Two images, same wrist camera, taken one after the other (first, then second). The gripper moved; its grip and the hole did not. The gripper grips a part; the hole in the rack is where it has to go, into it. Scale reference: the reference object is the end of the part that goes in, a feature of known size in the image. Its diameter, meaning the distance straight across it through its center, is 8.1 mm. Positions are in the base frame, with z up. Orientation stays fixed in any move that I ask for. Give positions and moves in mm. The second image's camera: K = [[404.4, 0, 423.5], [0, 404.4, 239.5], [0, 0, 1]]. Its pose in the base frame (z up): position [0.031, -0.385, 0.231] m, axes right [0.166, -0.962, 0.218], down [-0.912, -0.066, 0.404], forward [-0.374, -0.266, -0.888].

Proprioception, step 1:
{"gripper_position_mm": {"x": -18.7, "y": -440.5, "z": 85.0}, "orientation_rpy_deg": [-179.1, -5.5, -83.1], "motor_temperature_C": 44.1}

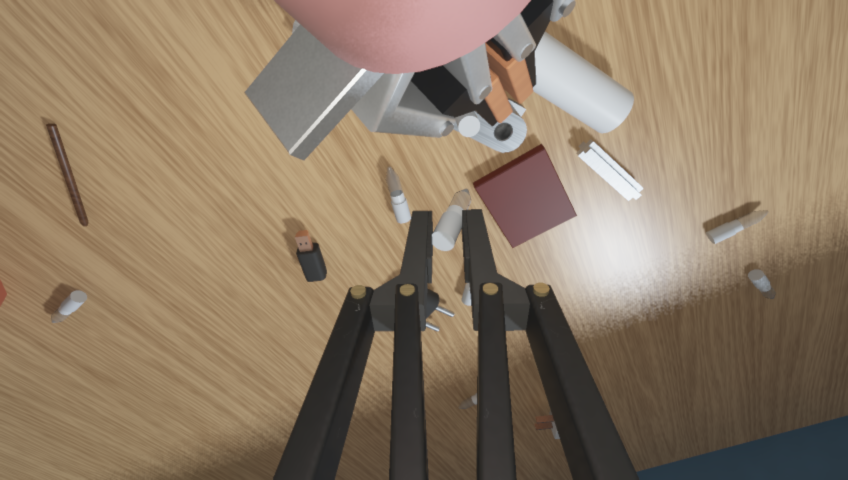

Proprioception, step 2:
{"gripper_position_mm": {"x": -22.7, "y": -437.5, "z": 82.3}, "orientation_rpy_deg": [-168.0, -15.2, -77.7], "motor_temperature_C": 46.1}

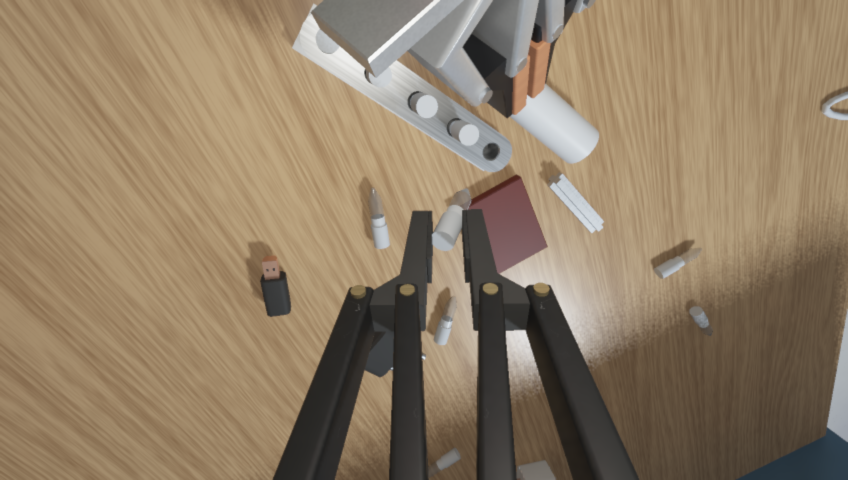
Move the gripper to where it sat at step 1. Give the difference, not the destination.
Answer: {"x": 4.0, "y": -3.0, "z": 2.7}
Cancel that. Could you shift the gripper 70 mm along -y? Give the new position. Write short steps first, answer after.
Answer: Now at {"x": -22.7, "y": -437.5, "z": 82.3}
Move by {"x": 0.0, "y": -70.0, "z": 0.0}
x: -22.7 + 0.0 = -22.7
y: -437.5 - 70.0 = -507.5
z: 82.3 + 0.0 = 82.3
Final answer: {"x": -22.7, "y": -507.5, "z": 82.3}
